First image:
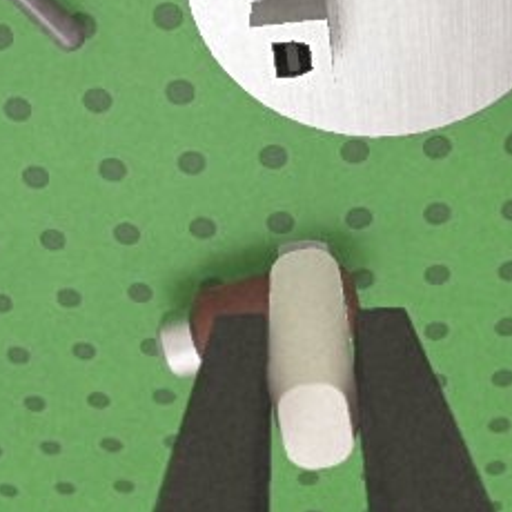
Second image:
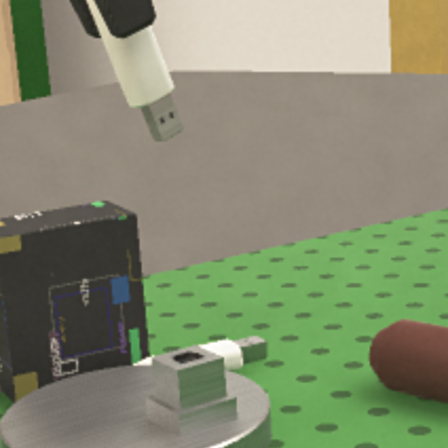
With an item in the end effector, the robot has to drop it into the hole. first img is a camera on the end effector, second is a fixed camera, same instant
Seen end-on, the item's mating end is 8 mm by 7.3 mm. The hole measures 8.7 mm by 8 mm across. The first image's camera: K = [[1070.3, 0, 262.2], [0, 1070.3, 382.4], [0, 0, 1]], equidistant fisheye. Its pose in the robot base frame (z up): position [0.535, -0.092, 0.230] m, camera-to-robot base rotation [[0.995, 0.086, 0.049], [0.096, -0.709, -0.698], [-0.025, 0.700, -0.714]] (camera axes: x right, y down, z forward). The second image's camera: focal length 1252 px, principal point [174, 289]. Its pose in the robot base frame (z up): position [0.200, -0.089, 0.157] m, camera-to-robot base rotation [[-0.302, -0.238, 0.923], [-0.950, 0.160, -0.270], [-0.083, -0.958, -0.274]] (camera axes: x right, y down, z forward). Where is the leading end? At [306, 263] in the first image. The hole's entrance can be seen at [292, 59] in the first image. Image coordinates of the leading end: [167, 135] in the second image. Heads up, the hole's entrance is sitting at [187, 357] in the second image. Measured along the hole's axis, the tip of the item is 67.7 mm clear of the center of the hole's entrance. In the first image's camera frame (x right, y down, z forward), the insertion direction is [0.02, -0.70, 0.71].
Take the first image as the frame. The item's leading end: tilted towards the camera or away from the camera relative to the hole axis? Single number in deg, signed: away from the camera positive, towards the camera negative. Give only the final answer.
17

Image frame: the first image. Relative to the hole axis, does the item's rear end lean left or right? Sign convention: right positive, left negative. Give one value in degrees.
1
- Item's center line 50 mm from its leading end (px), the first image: [315, 421]
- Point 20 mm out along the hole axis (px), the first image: [292, 106]
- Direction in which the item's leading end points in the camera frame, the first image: [0.02, -0.46, 0.89]
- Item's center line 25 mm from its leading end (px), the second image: [135, 55]
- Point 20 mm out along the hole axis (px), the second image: [181, 294]
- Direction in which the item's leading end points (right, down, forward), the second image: [0.36, 0.86, 0.36]
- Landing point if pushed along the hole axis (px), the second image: [185, 354]
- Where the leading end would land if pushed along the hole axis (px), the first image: [304, 62]

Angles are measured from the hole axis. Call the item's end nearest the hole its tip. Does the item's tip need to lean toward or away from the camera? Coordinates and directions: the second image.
It needs to lean toward the camera.

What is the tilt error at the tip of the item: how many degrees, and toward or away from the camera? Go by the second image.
6° away from the camera
